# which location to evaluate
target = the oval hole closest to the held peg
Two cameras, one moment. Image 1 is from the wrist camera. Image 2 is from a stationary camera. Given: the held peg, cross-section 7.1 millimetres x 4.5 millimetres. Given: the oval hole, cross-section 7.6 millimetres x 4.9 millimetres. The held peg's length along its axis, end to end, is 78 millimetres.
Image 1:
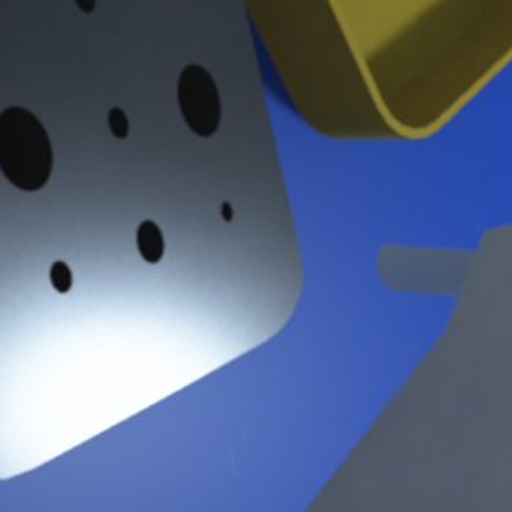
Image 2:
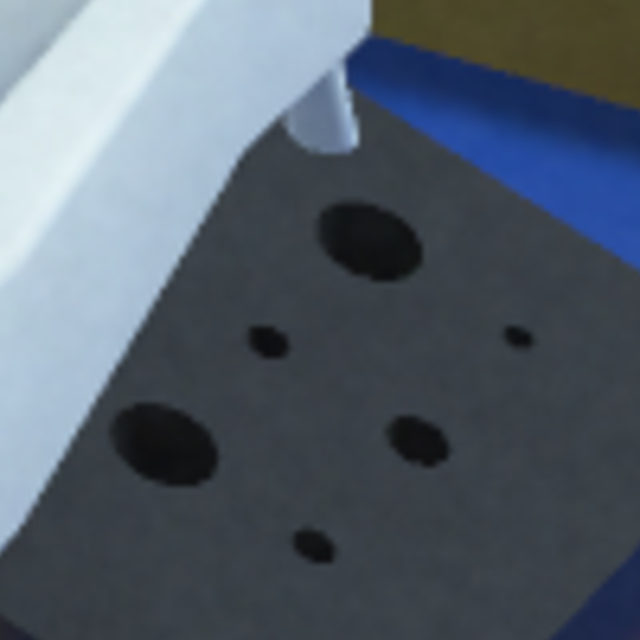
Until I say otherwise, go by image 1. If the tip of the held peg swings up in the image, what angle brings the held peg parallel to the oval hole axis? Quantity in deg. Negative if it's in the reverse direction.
0
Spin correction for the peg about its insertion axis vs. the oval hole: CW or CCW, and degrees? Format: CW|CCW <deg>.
CW 13
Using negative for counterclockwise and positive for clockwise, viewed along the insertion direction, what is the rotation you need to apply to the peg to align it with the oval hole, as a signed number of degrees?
+13°
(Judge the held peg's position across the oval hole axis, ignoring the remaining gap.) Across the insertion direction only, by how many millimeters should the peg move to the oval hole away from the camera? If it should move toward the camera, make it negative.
+2.7 mm
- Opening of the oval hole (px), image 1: (150, 241)
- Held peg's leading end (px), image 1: (389, 267)
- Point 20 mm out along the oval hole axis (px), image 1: (234, 247)
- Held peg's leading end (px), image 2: (321, 131)
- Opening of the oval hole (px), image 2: (417, 440)
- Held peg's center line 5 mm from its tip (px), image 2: (313, 97)
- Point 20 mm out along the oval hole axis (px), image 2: (391, 326)
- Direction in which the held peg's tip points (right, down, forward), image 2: [0.02, 0.48, 0.88]
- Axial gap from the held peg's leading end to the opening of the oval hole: 54.3 mm
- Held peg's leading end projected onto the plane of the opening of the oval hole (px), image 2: (398, 460)
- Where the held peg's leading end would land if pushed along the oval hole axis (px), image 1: (134, 247)
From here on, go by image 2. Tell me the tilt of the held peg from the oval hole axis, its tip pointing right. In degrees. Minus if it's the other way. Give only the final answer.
0
